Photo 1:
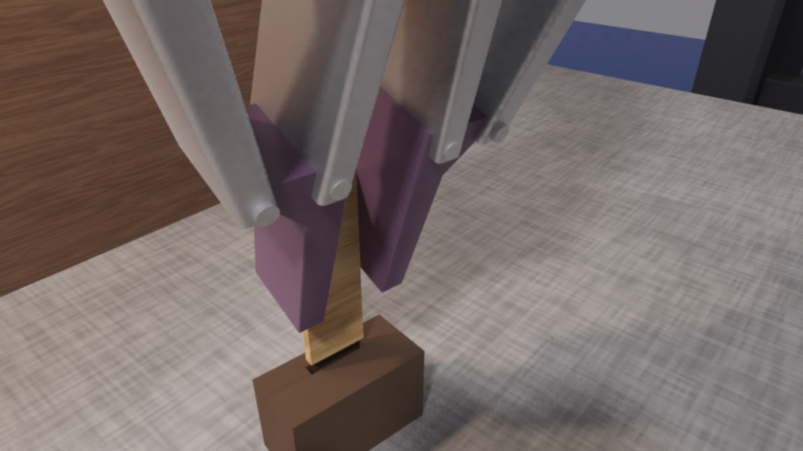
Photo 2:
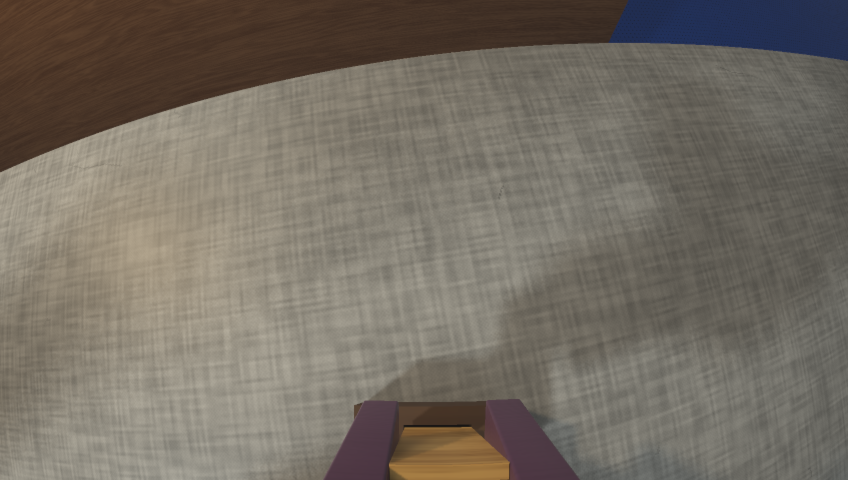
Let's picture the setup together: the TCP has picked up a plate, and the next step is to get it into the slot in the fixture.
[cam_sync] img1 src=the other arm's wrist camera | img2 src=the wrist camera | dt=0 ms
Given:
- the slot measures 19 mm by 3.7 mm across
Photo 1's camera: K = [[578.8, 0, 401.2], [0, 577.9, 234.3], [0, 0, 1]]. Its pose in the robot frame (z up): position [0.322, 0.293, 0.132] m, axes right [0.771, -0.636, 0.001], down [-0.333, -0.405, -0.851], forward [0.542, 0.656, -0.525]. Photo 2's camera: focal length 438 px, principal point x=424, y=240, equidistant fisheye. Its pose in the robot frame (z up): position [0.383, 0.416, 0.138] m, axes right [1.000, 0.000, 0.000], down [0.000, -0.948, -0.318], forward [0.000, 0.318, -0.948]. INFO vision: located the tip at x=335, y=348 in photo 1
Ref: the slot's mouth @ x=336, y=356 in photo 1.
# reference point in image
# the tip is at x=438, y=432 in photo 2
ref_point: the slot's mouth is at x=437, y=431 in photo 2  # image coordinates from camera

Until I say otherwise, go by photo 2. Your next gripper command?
It's lined up and straight, so slide it straight in.

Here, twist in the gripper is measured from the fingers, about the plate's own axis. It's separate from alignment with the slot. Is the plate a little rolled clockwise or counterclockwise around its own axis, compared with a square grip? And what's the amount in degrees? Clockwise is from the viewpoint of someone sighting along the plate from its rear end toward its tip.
0°
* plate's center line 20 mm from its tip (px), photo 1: x=331, y=294
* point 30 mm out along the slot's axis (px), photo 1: x=329, y=272
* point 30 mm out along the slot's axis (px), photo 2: x=442, y=446
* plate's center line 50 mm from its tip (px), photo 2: x=447, y=467
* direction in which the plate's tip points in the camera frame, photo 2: [0.00, 0.32, 0.95]
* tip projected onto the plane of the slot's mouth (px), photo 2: x=437, y=431
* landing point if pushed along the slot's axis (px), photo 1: x=336, y=356
